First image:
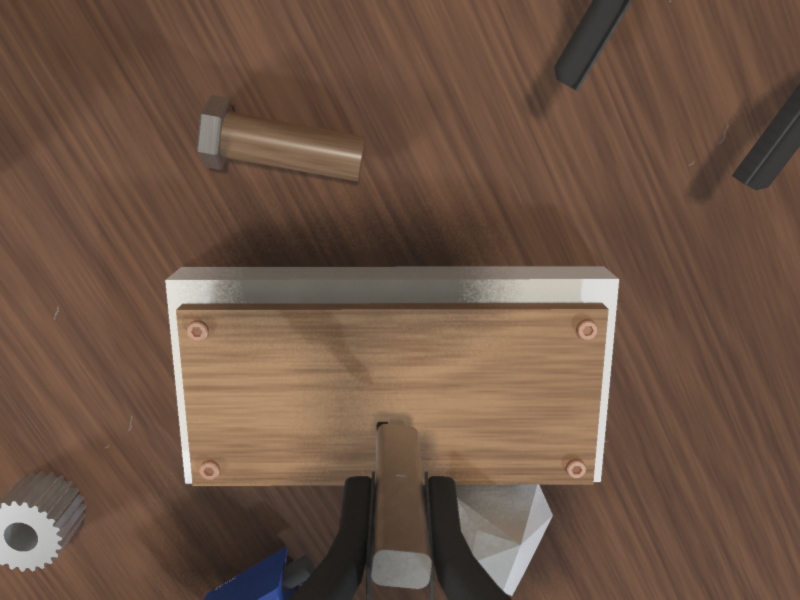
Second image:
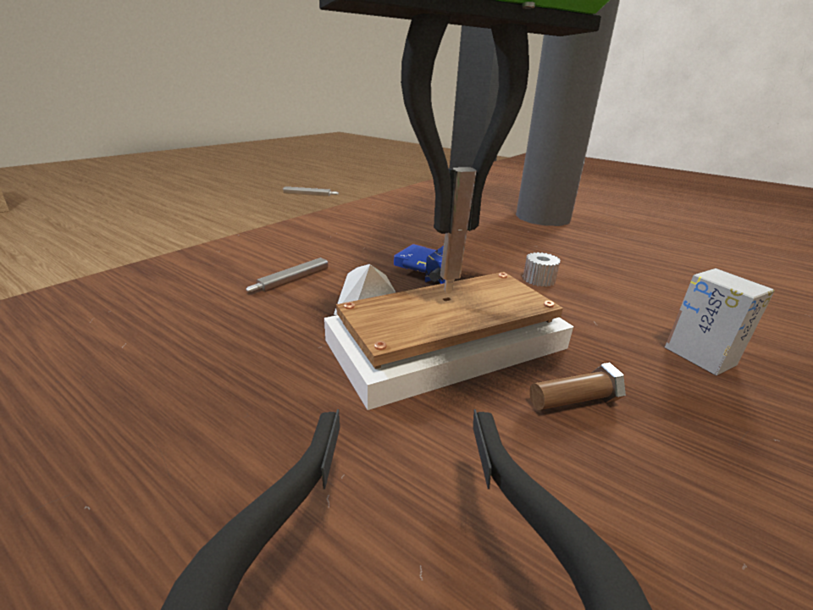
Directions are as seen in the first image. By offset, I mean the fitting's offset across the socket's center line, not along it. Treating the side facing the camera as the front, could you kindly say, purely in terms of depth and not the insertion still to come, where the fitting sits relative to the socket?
In front of it
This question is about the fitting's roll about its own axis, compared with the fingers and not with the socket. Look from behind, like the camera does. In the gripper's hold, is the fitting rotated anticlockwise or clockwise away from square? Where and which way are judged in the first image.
It's rotated clockwise by 7 degrees.
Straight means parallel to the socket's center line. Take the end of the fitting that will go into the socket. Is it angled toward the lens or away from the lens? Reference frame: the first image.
Away from the lens
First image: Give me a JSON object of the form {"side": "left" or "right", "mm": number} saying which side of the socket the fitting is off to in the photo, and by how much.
{"side": "right", "mm": 3.1}
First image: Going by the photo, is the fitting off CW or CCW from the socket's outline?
It's off 7° CW.
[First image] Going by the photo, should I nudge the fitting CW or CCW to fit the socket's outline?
Nudge it 7° CCW.
